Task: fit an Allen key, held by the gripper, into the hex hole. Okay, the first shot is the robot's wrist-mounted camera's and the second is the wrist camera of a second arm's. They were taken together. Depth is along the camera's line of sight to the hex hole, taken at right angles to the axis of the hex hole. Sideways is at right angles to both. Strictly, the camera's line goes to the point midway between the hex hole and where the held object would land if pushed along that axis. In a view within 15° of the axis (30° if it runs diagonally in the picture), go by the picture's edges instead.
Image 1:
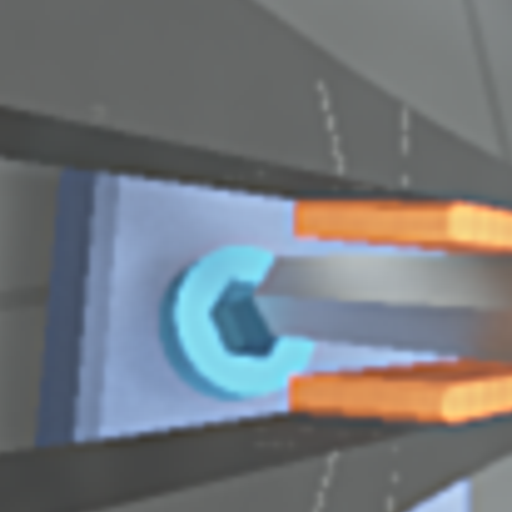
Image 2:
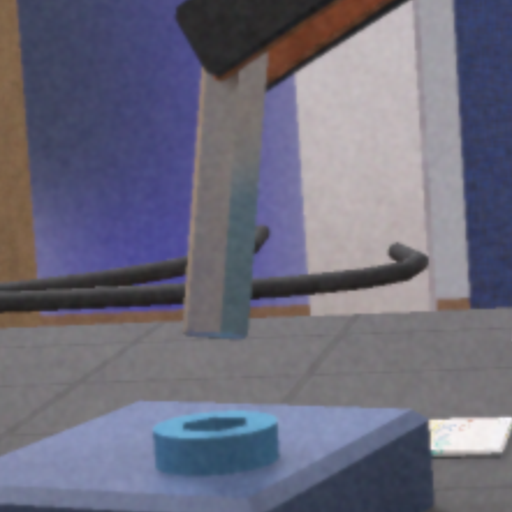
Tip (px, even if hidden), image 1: (293, 296)
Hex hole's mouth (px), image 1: (249, 319)
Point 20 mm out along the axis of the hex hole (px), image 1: (337, 281)
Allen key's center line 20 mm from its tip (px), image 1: (385, 300)
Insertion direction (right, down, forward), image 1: [-0.64, 0.21, 0.74]
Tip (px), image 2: (214, 337)
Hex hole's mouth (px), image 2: (215, 424)
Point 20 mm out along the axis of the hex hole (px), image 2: (205, 281)
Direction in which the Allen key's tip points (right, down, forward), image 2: [-0.06, 0.99, -0.12]
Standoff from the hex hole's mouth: 1.21 cm
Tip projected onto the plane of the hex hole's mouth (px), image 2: (220, 424)
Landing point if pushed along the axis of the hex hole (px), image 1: (242, 318)
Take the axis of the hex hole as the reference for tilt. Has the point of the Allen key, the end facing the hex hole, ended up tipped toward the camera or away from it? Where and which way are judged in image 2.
Toward the camera
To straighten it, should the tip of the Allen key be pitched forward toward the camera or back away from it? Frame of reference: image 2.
The tip should be pitched back away from the camera.
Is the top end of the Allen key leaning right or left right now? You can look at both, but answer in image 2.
Right
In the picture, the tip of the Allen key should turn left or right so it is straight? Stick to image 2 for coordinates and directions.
right
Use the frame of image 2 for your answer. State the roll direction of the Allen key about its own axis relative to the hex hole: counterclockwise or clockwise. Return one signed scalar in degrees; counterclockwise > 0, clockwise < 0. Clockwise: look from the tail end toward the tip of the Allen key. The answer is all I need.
7
